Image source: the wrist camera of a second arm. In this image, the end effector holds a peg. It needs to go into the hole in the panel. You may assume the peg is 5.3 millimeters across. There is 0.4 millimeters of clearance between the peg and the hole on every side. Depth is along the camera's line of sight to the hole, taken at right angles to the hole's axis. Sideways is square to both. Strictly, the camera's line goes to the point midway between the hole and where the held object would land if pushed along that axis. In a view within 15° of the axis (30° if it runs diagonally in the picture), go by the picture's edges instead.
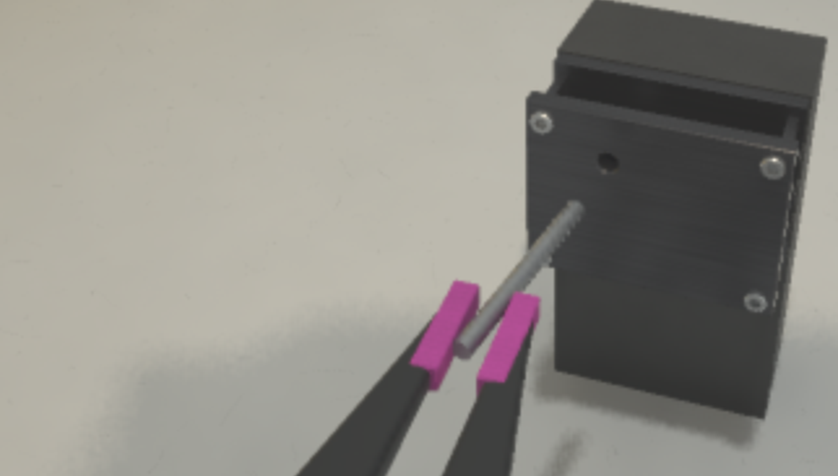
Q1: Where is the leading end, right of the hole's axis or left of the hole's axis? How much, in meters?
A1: Left, 0.002 m

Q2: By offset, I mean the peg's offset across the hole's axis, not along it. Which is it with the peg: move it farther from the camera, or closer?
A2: Move it closer to the camera, 2 mm.

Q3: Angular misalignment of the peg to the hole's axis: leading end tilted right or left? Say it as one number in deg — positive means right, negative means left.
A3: 8

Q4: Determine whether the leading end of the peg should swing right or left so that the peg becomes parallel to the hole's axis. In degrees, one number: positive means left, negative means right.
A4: 8
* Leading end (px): (576, 209)
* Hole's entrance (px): (607, 163)
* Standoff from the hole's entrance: 0.021 m
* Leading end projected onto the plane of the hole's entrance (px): (599, 165)
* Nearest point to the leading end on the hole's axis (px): (583, 207)
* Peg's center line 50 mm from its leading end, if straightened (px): (502, 344)
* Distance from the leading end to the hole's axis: 0.002 m
